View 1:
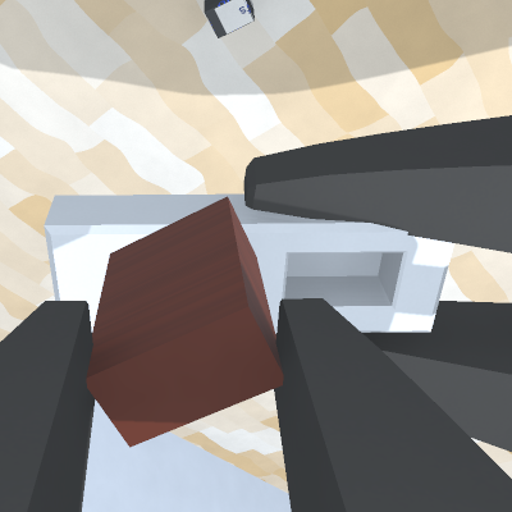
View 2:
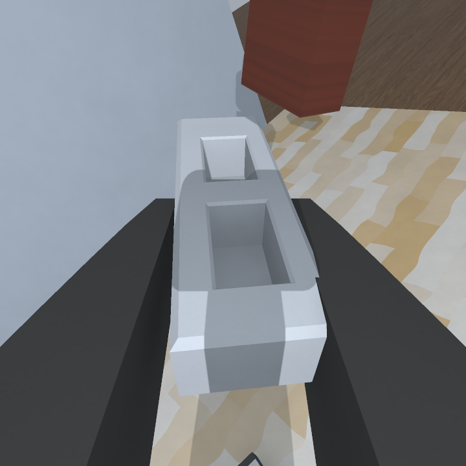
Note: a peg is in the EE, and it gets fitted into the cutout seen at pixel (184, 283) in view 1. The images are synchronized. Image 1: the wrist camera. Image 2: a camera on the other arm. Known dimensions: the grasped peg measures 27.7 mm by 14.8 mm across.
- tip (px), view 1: (183, 255)
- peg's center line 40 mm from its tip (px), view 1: (184, 352)
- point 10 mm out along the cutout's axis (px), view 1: (185, 304)
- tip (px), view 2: (287, 96)
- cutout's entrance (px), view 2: (227, 156)
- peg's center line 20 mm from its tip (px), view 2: (303, 17)
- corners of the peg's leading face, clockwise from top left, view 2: (240, 84), (278, 80), (339, 110), (300, 117)
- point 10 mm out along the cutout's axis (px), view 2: (227, 126)
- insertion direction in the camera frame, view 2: [-0.01, 0.76, 0.65]
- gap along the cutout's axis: 18.2 mm
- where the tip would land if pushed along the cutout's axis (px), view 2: (281, 153)
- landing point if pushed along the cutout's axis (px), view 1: (183, 217)
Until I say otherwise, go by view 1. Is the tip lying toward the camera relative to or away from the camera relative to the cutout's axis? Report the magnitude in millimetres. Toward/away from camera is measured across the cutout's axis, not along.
toward, 17.8 mm
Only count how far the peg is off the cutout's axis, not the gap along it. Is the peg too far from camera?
No
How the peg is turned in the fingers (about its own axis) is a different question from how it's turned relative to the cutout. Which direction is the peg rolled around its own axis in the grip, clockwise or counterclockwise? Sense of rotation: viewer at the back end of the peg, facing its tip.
counterclockwise
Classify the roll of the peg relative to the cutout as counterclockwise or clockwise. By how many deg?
counterclockwise, 26 degrees
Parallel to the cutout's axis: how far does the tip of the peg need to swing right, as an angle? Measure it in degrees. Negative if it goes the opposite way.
0
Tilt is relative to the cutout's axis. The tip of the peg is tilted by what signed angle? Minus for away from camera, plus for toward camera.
-5°
